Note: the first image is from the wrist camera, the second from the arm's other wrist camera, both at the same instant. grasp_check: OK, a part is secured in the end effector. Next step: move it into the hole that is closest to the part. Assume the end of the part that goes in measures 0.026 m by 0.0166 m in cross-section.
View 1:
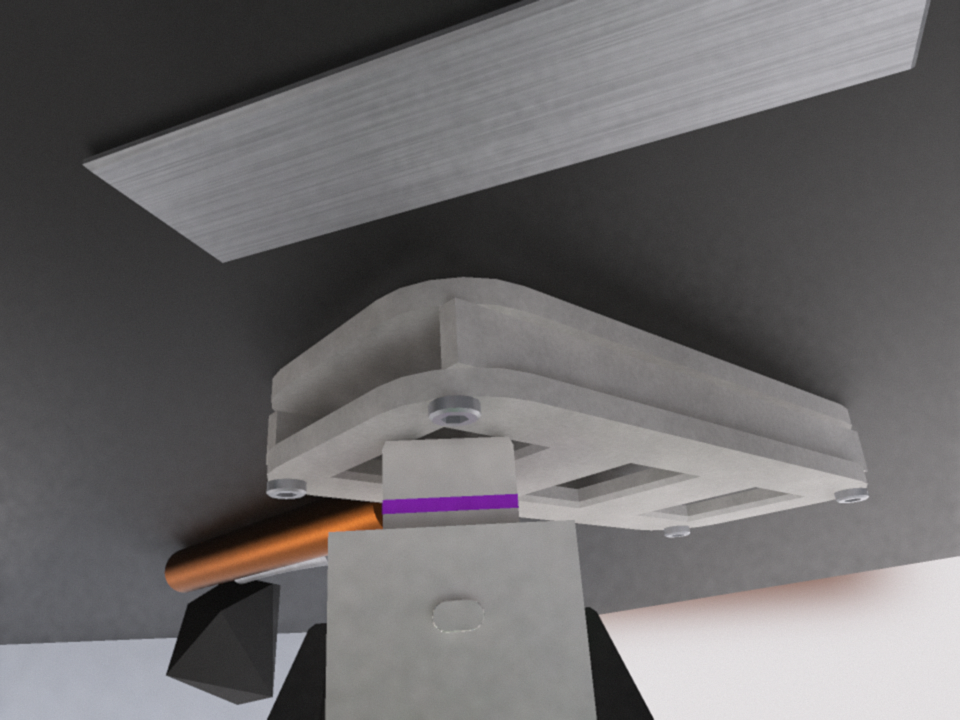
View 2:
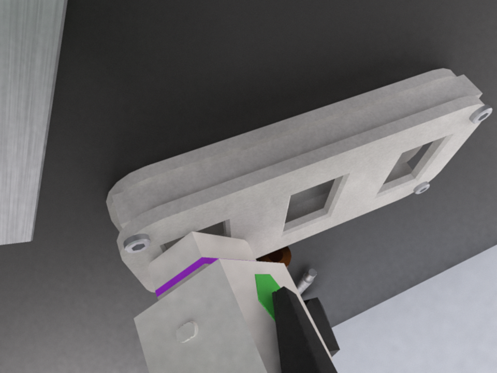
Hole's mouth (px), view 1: (436, 463)
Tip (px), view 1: (444, 462)
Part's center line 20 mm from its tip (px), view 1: (450, 609)
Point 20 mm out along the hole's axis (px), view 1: (441, 607)
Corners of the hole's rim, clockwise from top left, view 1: (339, 476), (445, 430), (541, 448), (429, 488)
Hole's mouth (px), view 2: (200, 251)
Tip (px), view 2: (200, 250)
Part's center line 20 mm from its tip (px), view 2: (227, 317)
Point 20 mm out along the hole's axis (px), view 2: (226, 318)
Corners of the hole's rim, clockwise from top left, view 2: (164, 245), (226, 221), (229, 256), (179, 276)
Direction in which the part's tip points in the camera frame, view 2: [-0.41, -0.80, 0.45]
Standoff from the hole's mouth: 0.0 cm
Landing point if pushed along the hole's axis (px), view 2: (199, 249)
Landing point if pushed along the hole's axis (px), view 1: (444, 459)
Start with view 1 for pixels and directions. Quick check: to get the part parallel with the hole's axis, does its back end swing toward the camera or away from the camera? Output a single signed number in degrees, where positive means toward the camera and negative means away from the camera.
1
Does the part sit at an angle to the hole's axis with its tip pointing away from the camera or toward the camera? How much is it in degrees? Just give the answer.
1° toward
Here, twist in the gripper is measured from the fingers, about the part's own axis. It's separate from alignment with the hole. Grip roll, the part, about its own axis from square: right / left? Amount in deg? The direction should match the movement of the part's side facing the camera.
4° right
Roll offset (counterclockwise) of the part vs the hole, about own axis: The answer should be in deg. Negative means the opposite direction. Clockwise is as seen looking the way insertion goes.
35
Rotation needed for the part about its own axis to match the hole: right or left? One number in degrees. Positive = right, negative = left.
35
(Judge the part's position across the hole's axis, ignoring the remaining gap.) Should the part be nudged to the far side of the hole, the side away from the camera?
Yes
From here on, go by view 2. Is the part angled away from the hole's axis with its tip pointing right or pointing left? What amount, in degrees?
1° left
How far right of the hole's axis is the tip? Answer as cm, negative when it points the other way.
0.0
